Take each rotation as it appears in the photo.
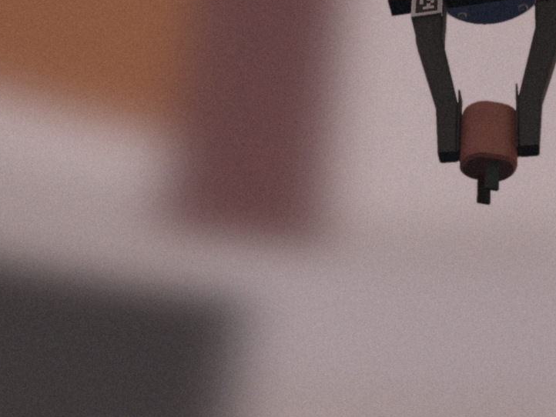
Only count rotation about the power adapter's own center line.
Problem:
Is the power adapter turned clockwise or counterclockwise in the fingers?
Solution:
Clockwise
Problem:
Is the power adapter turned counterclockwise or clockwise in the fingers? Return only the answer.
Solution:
Clockwise
